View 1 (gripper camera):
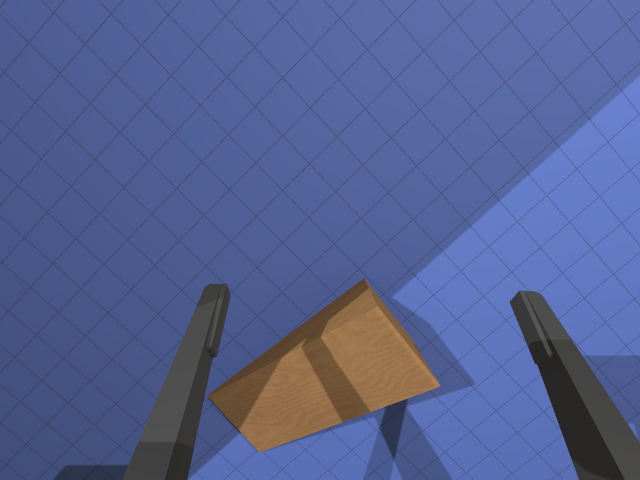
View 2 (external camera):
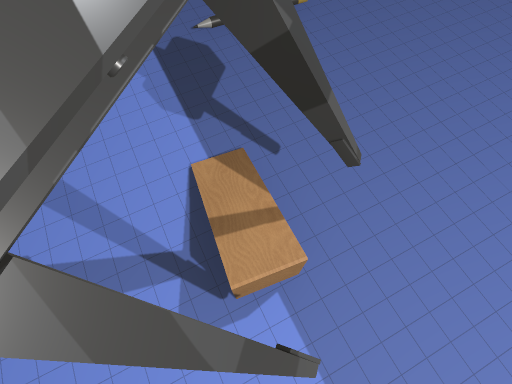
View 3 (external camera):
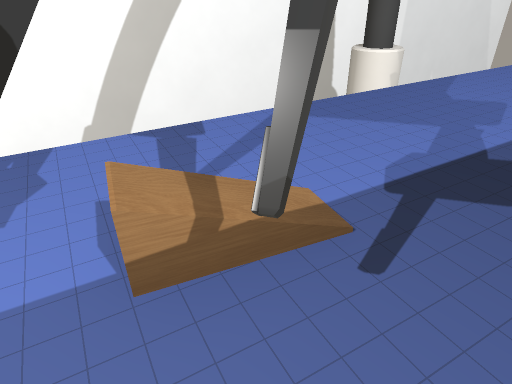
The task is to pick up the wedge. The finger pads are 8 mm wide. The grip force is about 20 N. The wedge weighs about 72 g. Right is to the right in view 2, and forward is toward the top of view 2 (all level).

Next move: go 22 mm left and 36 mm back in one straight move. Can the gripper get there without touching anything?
Yes
